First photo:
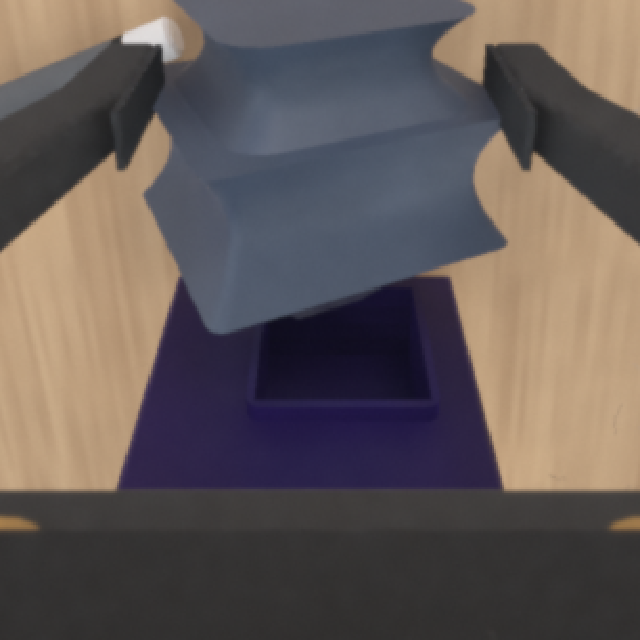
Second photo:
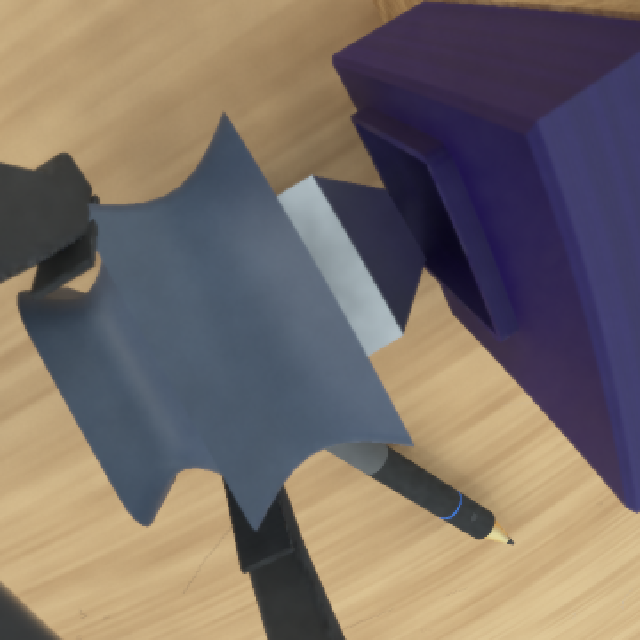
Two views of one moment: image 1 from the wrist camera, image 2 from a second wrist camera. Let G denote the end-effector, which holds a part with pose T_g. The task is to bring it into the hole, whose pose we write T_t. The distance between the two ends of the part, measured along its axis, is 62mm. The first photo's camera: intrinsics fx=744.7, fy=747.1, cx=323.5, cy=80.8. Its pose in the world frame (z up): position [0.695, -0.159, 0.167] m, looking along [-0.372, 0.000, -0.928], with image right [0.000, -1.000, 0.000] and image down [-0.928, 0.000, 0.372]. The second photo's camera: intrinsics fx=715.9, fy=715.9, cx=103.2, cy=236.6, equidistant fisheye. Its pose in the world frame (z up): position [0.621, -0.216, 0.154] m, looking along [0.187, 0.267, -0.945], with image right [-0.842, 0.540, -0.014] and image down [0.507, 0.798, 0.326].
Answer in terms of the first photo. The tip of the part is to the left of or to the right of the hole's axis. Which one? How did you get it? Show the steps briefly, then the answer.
Tip at (315, 289), hole at (341, 338)
Gap along the axis ≈ 1.4 mm
Pushed straight in, it lands at (316, 295)
Its miss has a component of 25.2 px to the left
Scale that way ≈ 5.04 px/mm
Offset = 25.2 / 5.04 = 5.0 mm
Answer: Left

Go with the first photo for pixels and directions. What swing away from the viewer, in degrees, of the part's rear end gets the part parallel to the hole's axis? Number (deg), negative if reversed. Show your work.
Tip at (315, 289)
50 mm back along its center line: (314, 60)
If it were straight, that would be at (314, 60)
The difference has a component of 0.0 px toward the viewer
At about 1.92 px/mm, that's 0.0 / 1.92 = 0.0 mm
Its rear end leans asin(0.0 / 50) = 0° that way
Answer: 0

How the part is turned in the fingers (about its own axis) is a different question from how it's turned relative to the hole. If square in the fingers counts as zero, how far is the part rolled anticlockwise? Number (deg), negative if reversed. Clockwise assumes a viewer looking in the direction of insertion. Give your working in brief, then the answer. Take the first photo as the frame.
Across its tip, its midline runs from (285, 298) to (345, 280)
Square in the fingers, that would run from (283, 289) to (348, 289)
So it's rolled about 25° anticlockwise
Answer: 25

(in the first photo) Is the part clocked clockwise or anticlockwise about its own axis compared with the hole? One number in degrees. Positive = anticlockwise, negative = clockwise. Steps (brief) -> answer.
Across its tip, its midline runs from (285, 298) to (345, 280)
Matched to the hole, that would run from (283, 289) to (348, 289)
So it's rolled about 25° anticlockwise
Answer: 25

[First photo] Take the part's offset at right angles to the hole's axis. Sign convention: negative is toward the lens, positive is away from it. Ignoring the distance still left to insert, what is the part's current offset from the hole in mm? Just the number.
12.7

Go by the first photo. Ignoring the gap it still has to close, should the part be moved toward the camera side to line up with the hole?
Yes

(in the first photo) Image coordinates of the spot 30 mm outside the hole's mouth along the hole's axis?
(342, 200)

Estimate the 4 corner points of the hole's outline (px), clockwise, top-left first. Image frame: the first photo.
(266, 287), (412, 287), (431, 399), (254, 399)

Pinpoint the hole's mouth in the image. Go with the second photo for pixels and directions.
(424, 221)

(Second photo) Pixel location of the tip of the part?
(399, 226)

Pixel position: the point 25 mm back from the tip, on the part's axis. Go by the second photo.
(279, 298)

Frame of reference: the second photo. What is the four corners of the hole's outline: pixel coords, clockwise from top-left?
(354, 122), (426, 163), (497, 336), (422, 263)

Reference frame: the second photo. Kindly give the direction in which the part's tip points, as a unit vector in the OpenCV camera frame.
[0.84, -0.51, -0.19]

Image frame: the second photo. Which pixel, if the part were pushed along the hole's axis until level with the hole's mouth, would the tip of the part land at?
(406, 222)

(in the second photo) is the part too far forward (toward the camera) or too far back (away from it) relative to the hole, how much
too far back, 13.6 mm

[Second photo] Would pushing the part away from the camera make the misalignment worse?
Yes
